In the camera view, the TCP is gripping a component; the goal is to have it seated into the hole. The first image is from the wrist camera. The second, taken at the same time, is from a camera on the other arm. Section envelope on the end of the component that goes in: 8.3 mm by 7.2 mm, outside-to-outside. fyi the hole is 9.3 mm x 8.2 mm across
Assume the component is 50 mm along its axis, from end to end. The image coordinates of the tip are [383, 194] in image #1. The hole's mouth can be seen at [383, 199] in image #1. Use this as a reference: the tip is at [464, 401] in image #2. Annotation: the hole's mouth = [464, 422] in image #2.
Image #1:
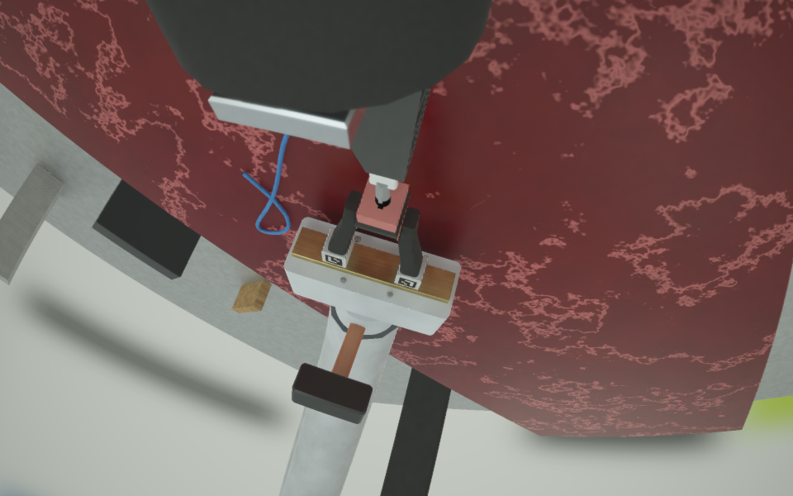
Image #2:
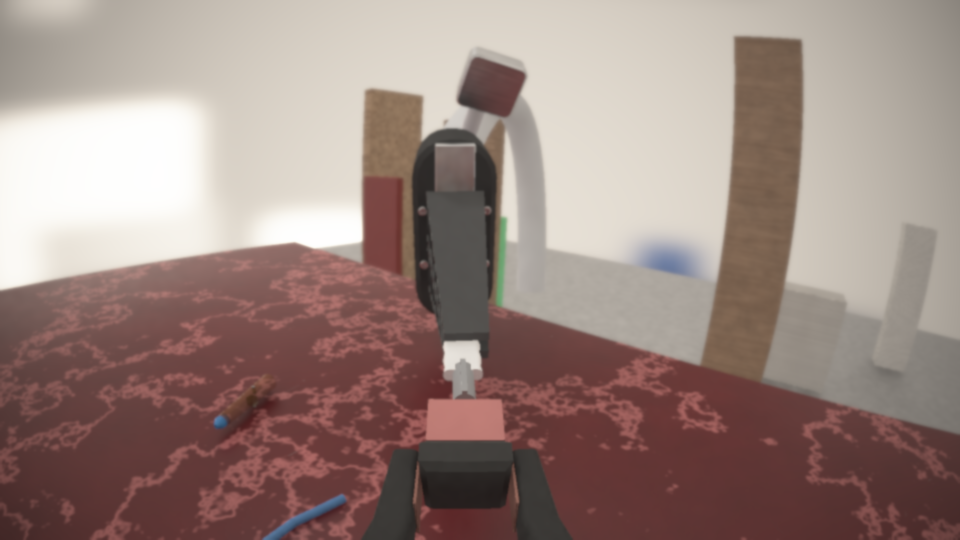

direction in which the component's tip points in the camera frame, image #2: [0.07, 0.43, -0.90]
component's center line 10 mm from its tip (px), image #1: [383, 185]
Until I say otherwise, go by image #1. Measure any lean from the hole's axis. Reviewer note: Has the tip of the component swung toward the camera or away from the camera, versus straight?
The tip has swung 8° toward the camera.
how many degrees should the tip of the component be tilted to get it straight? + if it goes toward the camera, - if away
-8°
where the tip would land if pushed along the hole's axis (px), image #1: [382, 199]
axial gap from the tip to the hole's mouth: 8.1 mm
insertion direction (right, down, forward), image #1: [-0.04, 0.18, 0.98]
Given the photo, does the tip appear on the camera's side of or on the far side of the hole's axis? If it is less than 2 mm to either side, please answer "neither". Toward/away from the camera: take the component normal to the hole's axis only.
neither
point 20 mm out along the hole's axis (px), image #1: [383, 186]
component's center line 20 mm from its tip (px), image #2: [462, 363]
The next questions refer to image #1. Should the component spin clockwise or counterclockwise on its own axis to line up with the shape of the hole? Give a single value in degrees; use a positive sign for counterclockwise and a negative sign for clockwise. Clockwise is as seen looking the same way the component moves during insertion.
0
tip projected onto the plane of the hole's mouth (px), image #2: [464, 422]
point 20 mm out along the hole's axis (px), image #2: [464, 375]
